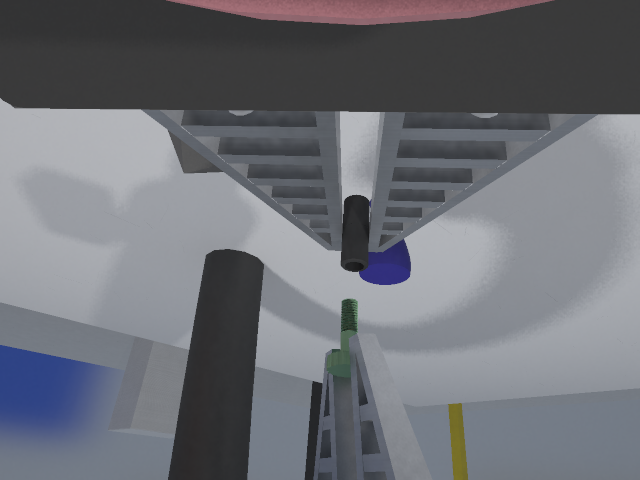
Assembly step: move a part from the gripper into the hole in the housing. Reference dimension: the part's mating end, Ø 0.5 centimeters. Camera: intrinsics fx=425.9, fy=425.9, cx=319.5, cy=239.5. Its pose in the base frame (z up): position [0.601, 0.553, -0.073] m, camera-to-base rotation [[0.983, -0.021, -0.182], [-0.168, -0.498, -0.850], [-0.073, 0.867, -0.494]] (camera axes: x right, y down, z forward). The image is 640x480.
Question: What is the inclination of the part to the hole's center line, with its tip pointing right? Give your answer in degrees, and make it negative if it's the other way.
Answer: -1
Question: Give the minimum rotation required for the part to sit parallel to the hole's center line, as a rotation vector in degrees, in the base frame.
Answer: [3, -2, 0]
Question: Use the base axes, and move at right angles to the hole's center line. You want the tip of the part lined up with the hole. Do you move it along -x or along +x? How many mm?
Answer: +x, 1.1 mm
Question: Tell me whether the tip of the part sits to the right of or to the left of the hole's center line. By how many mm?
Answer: Left, 1.0 mm
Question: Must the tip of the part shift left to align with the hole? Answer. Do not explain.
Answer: No
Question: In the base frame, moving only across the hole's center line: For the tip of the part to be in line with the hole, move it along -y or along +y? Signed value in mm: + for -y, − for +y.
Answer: -0.6
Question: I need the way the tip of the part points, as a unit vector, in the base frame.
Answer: [-0.03, -0.07, -1.00]
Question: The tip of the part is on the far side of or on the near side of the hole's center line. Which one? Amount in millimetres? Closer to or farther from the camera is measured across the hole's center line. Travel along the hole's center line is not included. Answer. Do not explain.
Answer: Far side, 0.7 mm
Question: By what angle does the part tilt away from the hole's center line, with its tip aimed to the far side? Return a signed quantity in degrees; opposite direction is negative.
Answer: 4
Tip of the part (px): (349, 301)
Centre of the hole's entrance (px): (354, 266)
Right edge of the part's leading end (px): (358, 302)
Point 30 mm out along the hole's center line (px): (350, 365)
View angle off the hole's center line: 63°
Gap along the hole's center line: 11.3 mm
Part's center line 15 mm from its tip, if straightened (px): (347, 352)
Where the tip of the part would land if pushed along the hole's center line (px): (351, 267)
